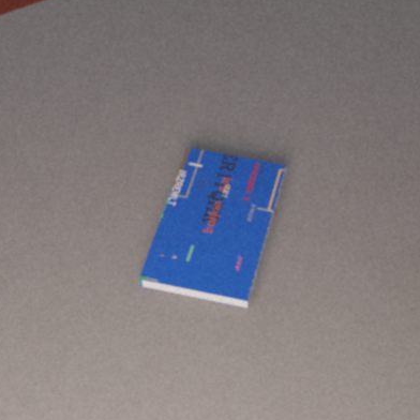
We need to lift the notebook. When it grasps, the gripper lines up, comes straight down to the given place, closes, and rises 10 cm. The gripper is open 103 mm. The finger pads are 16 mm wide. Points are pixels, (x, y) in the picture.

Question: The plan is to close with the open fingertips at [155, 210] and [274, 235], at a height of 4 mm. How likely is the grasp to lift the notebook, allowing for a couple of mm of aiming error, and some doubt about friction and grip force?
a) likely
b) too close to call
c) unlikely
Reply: a
